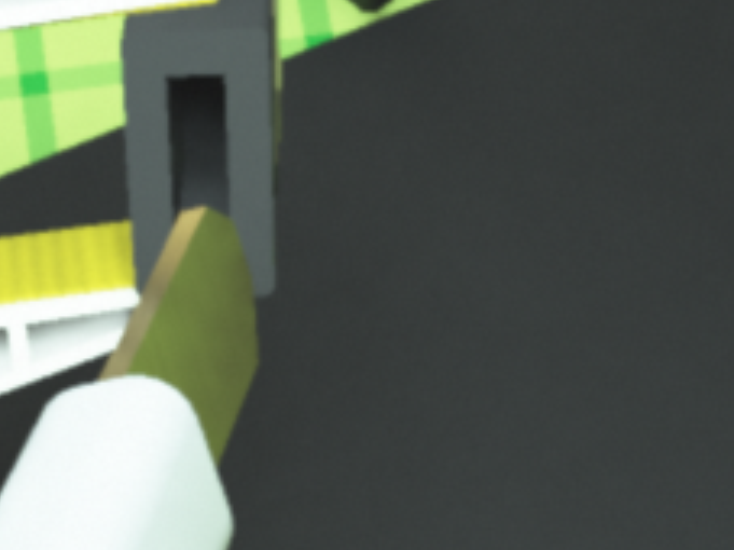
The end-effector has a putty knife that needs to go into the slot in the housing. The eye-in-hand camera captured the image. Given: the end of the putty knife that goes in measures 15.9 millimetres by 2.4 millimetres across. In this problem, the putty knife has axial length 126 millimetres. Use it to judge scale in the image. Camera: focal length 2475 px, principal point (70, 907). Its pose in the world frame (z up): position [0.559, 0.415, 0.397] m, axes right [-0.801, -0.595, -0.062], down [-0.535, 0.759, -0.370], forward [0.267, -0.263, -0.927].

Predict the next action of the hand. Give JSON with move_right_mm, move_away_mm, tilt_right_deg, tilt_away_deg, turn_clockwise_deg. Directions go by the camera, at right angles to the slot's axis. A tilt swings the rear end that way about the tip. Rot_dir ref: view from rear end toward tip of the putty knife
{"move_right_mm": -4.3, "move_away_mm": 0.8, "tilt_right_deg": 10, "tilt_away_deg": 0, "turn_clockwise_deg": 16}
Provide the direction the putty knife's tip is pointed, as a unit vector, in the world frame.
[0.34, -0.82, -0.47]
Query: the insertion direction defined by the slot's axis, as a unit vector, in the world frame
[0.49, -0.73, -0.47]
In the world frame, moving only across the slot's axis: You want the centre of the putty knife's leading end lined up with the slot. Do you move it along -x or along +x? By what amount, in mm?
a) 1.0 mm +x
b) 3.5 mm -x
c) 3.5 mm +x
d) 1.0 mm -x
c
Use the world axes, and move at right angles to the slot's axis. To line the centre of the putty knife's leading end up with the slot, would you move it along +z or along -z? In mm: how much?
0.5 mm -z
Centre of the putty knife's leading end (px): (237, 251)
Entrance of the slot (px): (199, 169)
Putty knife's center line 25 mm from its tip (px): (182, 375)
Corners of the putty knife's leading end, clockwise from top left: (221, 222), (233, 220), (252, 279), (241, 282)
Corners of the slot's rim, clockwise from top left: (165, 76), (225, 73), (231, 257), (174, 259)
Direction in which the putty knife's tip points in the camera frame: [0.24, -0.63, 0.74]
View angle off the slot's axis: 24 degrees
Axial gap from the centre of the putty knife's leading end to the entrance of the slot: 20.1 mm
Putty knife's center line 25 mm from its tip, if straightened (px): (229, 378)
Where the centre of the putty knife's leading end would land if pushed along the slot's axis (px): (242, 163)
